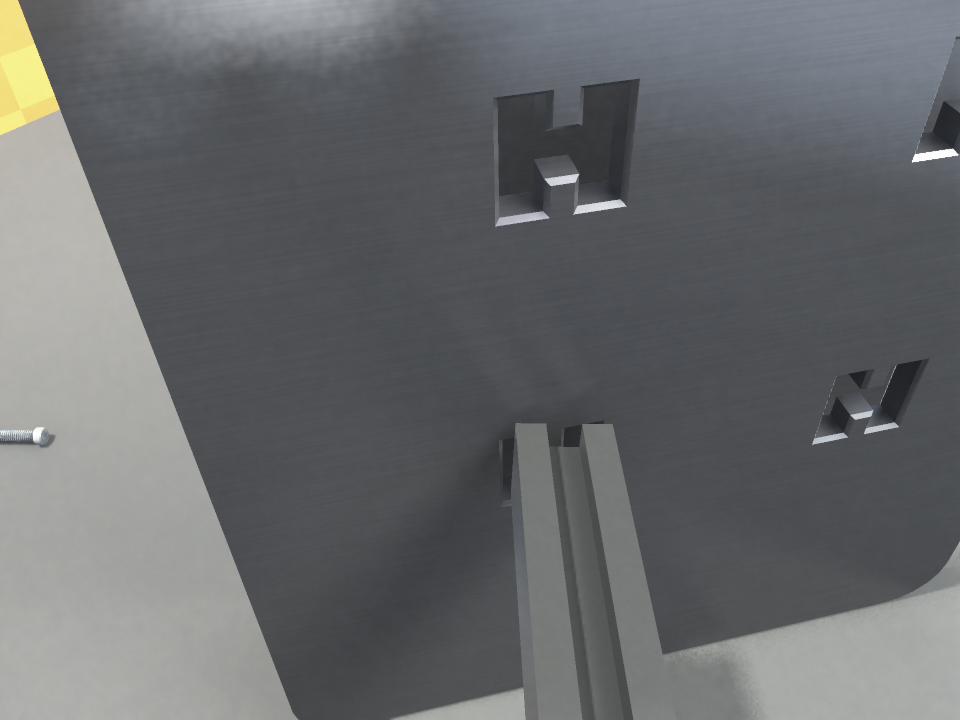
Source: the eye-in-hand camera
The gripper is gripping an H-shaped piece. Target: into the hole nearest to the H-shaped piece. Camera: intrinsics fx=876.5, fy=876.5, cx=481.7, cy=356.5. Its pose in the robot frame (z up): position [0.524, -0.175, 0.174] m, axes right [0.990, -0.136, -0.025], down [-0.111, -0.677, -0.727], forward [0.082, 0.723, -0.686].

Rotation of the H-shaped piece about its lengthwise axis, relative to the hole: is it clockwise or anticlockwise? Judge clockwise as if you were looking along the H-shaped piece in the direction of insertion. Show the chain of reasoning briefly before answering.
Across its tip, its midline runs from (513, 459) to (607, 460)
Matched to the hole, that would run from (513, 461) to (607, 457)
So it's rolled about 4° clockwise
Answer: Clockwise
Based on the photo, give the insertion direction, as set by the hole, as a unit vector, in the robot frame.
[-0.09, 1.00, 0.00]
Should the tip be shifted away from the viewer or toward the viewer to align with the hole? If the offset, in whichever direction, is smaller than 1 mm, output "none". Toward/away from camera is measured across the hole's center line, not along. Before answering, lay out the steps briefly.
Tip at (560, 459), hole at (550, 465)
Gap along the axis ≈ 3.2 mm
Pushed straight in, it lands at (553, 443)
Its miss has a component of 19.4 px toward the viewer
Scale that way ≈ 4.14 px/mm
Offset = 19.4 / 4.14 = 4.7 mm
Answer: Away
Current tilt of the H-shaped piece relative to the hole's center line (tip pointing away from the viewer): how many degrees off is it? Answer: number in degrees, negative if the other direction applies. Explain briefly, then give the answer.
If it were straight, the H-shaped piece would be seen about 53° from end-on
It's seen about 43° from end-on
Its rear end leans 53 - 43 = 10° toward the viewer, so its tip points away from the viewer
Answer: 10
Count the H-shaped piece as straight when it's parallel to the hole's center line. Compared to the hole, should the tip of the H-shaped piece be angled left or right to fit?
Left.
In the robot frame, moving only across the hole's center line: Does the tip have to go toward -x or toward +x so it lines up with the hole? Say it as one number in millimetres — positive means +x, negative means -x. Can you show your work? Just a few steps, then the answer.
Move to the right ≈ -1.6 mm, along [0.96, 0.09, 0.26]
Move away from the viewer ≈ 4.7 mm, along [0.26, 0.02, -0.97]
x: -1.6 × 0.96 + 4.7 × 0.26 = -0.3 mm
Answer: -0.3
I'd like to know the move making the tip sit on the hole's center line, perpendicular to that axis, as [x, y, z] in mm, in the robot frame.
[-0.4, 0.0, -5.0]
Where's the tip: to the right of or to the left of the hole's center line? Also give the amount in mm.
Right, 1.6 mm
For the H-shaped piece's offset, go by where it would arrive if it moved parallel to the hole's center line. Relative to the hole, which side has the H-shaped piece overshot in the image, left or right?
Right
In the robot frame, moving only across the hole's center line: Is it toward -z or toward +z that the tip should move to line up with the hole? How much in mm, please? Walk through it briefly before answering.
Move to the right ≈ -1.6 mm, along [0.96, 0.09, 0.26]
Move away from the viewer ≈ 4.7 mm, along [0.26, 0.02, -0.97]
z: -1.6 × 0.26 + 4.7 × -0.97 = -5.0 mm
Answer: -z, 5.0 mm
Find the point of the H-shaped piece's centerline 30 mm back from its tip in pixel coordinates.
(583, 633)
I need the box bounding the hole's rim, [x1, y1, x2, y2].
[503, 425, 599, 502]
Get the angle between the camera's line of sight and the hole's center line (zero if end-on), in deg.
53 deg
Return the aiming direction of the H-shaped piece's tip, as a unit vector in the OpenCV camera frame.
[-0.02, -0.59, 0.81]
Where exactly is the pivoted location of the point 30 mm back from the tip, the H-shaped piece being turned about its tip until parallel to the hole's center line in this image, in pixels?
(631, 645)
